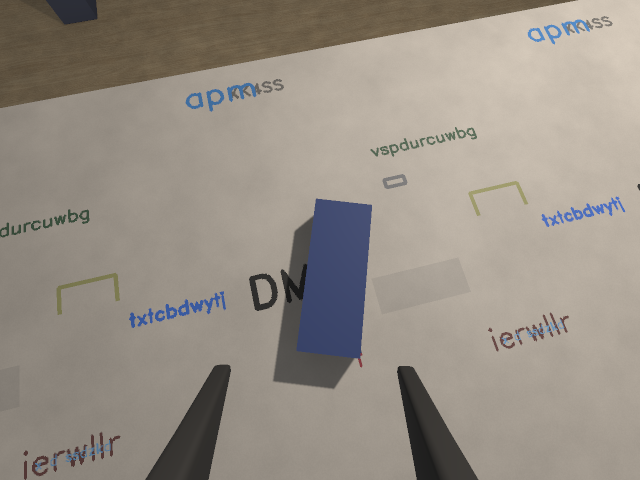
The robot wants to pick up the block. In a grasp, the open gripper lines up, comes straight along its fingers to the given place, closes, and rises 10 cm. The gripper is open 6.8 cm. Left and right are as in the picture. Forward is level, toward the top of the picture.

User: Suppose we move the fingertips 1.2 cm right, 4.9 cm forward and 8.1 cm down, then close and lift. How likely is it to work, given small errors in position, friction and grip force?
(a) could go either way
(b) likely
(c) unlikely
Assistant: b

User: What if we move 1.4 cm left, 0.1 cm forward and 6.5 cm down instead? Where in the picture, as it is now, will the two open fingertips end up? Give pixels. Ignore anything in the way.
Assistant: (231, 360) and (349, 361)

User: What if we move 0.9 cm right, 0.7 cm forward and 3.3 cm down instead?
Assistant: (265, 350) and (400, 351)

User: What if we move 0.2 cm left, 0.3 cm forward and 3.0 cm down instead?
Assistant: (241, 358) and (379, 359)

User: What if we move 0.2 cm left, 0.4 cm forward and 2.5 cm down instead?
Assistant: (238, 356) and (380, 357)
